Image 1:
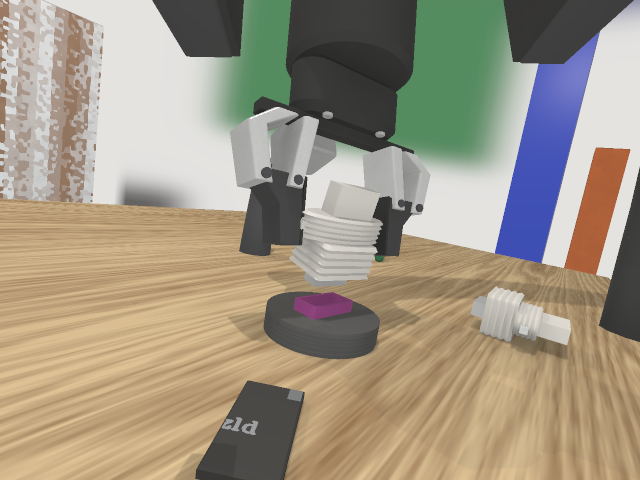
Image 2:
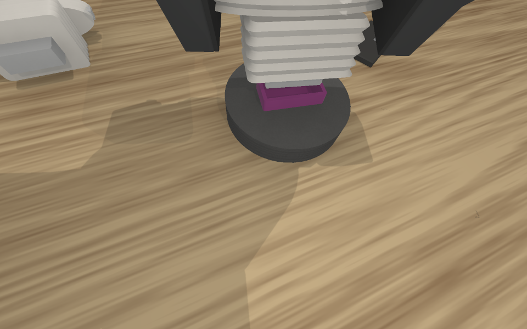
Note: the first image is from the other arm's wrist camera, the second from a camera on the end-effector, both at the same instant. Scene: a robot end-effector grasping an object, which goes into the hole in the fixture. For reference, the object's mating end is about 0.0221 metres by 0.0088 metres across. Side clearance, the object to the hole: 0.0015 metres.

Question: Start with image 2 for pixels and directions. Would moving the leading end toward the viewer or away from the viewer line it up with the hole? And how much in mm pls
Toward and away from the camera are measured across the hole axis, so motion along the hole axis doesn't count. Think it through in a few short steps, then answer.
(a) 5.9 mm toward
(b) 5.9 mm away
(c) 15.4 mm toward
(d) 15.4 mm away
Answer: Image 2: leading end at (291, 80), hole at (291, 84)
Image 1: leading end at (324, 282), hole at (324, 299)
Let g be the gap along the axis, d the offset away from image 2's camera, and s the offset to the right in image 2
s ≈ -0.7 mm
In image 2 it looks 1.5 mm out along the axis: 0.75 g + 0.67 d = 1.5
In image 1 it looks 8.6 mm out along the axis: 0.95 g - 0.27 d - 0.11 s = 8.6
Solving: g = 7.3 mm, d = -5.9 mm
=> b

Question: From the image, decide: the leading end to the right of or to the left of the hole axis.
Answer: Left

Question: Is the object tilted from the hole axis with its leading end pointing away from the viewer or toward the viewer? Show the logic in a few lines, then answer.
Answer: Leading end at (291, 80)
20 mm back along its center line: (298, 24)
If it were straight, that would be at (302, 30)
The difference has a component of 6.2 px away from the viewer
At about 1.84 px/mm, that's 6.2 / 1.84 = 3.4 mm
Its top leans asin(3.4 / 20) = 10° that way, so its leading end points toward the viewer
=> Toward

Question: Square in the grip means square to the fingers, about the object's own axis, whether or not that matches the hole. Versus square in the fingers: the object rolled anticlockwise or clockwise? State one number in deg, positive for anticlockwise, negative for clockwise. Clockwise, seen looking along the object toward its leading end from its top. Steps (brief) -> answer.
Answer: Across its leading end, its midline runs from (264, 82) to (316, 79)
Square in the fingers, that would run from (264, 80) to (317, 81)
So it's rolled about 8° anticlockwise
=> 8
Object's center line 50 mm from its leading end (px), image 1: (355, 190)
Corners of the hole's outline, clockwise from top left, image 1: (298, 298), (332, 293), (349, 300), (315, 306)
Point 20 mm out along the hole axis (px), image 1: (331, 261)
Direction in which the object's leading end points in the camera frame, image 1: [-0.29, 0.92, 0.26]
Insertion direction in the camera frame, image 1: [-0.16, 0.98, 0.14]
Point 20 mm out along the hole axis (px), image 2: (302, 41)
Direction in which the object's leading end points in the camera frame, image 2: [-0.02, 0.61, 0.79]
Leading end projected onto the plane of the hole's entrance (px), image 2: (287, 94)
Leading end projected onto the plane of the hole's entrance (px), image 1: (322, 295)
